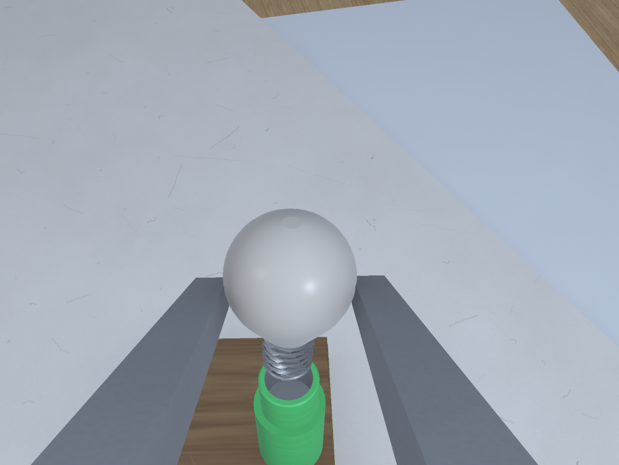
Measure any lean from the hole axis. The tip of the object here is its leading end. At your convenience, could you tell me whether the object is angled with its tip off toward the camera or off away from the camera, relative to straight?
Toward
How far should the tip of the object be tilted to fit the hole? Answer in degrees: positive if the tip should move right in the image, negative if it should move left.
+2°
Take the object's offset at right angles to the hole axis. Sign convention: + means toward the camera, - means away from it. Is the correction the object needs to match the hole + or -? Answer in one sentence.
The correction is -.
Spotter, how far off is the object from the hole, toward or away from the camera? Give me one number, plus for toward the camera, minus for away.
+3 mm
